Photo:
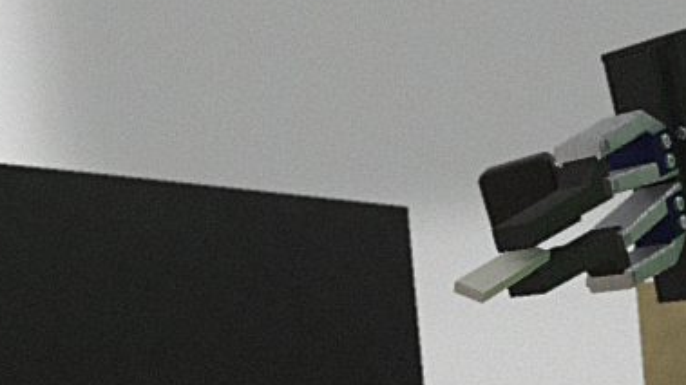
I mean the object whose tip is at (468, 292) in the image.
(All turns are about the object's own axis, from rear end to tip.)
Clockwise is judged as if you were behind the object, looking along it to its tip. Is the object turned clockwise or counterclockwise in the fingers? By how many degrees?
Counterclockwise, 28°

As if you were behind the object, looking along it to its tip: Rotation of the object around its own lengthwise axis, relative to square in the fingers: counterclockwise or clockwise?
Counterclockwise

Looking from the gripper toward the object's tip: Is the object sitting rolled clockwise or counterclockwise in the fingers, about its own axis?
Counterclockwise

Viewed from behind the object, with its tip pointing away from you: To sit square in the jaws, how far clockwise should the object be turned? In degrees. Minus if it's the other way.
28
